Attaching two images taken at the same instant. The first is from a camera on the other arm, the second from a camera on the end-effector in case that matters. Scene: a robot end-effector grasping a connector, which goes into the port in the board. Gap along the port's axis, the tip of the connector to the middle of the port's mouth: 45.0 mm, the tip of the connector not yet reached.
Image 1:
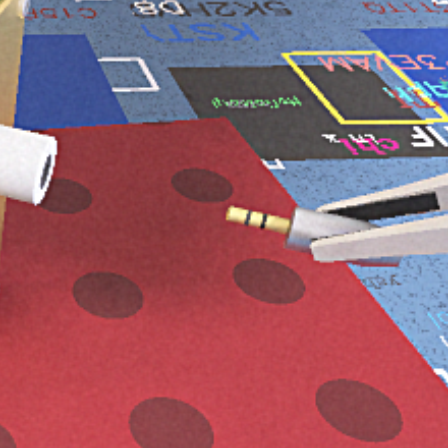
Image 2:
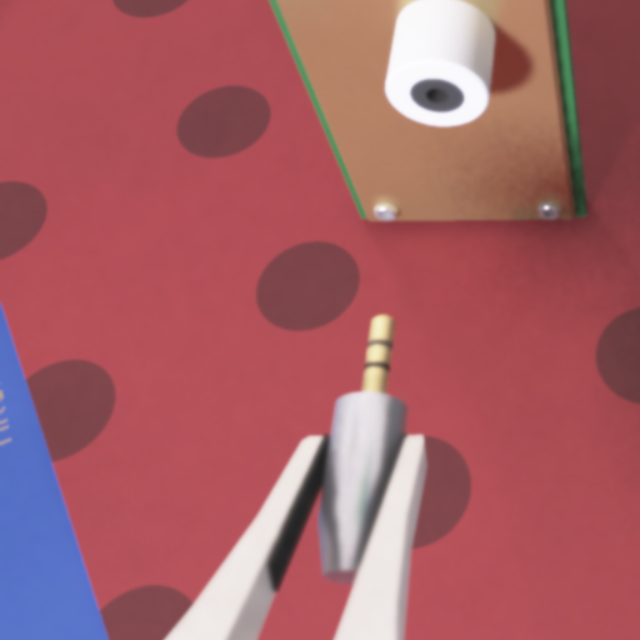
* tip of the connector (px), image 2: (384, 319)
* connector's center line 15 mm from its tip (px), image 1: (294, 228)
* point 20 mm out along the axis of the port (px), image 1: (123, 190)
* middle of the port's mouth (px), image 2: (437, 95)
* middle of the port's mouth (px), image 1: (46, 171)
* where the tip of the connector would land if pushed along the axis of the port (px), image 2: (419, 86)
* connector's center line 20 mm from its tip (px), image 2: (366, 447)

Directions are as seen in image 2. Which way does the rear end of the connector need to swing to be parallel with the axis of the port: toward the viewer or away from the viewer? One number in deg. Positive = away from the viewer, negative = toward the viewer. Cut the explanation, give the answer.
1

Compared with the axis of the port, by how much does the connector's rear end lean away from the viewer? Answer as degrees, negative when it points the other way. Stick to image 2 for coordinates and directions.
-1

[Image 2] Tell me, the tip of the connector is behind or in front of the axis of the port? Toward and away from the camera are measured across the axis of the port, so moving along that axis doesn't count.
in front

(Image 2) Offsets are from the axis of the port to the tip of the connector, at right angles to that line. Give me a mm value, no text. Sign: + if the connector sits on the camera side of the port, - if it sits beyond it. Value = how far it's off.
1.9
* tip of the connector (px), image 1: (227, 213)
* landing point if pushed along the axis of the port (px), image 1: (44, 168)
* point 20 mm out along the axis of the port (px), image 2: (424, 190)

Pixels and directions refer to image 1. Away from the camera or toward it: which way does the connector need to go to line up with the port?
away

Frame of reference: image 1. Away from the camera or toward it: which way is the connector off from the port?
toward

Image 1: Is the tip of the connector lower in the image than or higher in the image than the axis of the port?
higher
